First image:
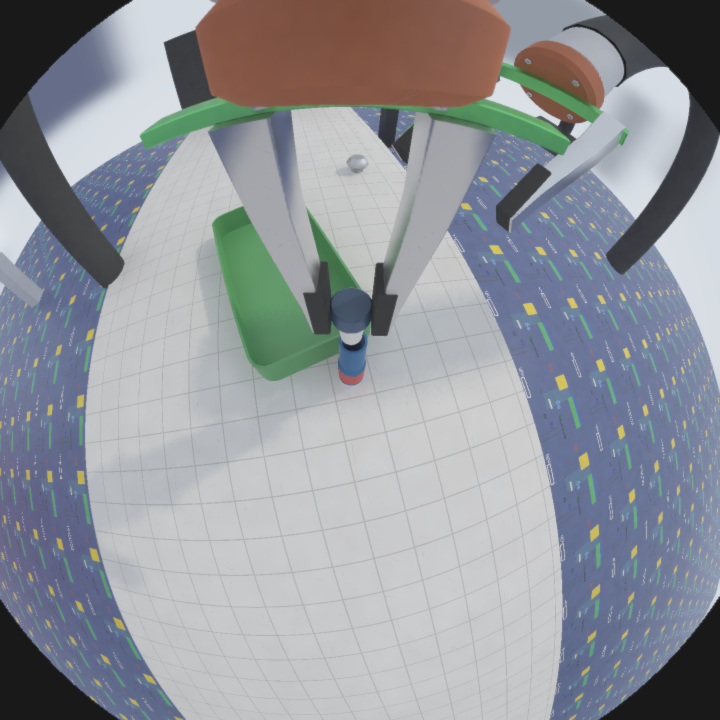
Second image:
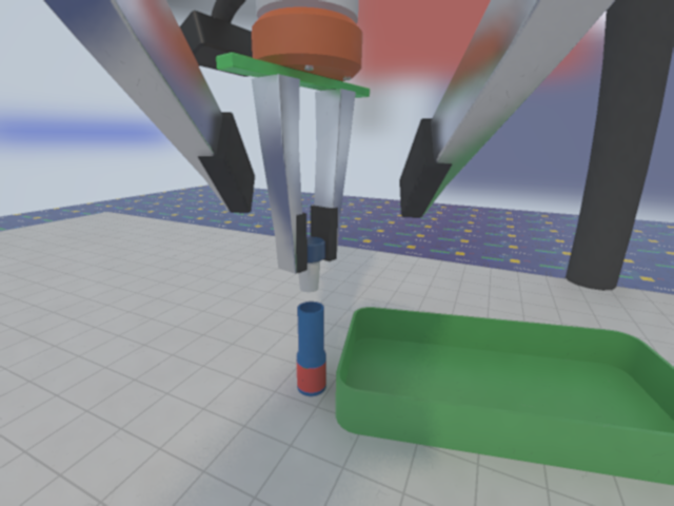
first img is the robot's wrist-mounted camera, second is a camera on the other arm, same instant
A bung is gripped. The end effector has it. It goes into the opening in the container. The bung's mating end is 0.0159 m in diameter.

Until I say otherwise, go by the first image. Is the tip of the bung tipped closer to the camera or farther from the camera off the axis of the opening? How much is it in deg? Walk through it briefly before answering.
Tip at (351, 335)
30 mm back along its center line: (351, 309)
If it were straight, that would be at (352, 309)
The difference has a component of 0.3 px closer to the camera
At about 1.57 px/mm, that's 0.3 / 1.57 = 0.2 mm
Its top leans asin(0.2 / 30) = 0° that way
So: 0 degrees
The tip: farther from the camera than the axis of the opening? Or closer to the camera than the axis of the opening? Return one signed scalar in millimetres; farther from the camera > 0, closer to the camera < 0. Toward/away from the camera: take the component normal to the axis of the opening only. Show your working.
The first image: tip at (351, 335), opening at (353, 340)
The second image: tip at (309, 288), opening at (310, 307)
Let g be the gap along the axis, d the offset away from the first image's camera, and s the offset to the right in the first image
s ≈ -1.4 mm
In the first image it looks 3.4 mm out along the axis: 0.44 g + 0.9 d + 0.01 s = 3.4
In the second image it looks 13.4 mm out along the axis: 0.89 g - 0.32 d - 0.33 s = 13.4
Solving: g = 13.5 mm, d = -2.8 mm
So: -2.8
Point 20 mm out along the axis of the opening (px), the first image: (354, 326)
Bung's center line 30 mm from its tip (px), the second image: (308, 248)
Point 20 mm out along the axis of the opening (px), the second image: (310, 282)
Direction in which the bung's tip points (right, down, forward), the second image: [-0.02, 0.95, 0.30]
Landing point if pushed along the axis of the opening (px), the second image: (309, 305)
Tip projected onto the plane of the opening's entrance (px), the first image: (350, 344)
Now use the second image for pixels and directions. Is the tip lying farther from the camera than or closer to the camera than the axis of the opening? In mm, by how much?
Farther, 3.0 mm
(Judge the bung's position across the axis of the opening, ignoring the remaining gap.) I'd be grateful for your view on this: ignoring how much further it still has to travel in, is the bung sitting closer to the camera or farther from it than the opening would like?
farther
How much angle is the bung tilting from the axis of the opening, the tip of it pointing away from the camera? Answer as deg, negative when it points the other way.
-1
